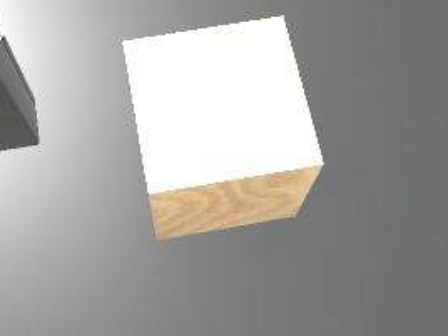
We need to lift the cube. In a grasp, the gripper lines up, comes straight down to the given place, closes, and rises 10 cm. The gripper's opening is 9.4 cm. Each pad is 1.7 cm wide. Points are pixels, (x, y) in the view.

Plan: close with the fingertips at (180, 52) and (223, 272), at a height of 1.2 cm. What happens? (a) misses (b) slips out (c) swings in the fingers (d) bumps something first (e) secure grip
e
